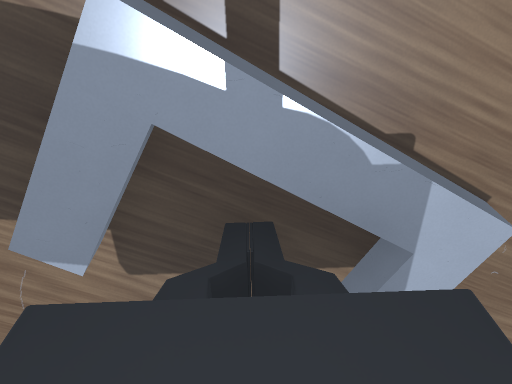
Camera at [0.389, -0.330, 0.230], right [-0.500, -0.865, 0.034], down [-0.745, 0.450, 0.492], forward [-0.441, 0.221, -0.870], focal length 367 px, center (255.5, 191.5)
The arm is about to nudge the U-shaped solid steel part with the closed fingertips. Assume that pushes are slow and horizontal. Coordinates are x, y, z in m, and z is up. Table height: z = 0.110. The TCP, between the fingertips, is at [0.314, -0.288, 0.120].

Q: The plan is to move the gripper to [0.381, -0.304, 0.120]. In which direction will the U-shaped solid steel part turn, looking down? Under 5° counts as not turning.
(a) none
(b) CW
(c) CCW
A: b

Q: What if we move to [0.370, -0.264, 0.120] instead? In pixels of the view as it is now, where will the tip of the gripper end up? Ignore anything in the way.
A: [97, 160]

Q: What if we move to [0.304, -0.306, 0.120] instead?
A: [303, 244]
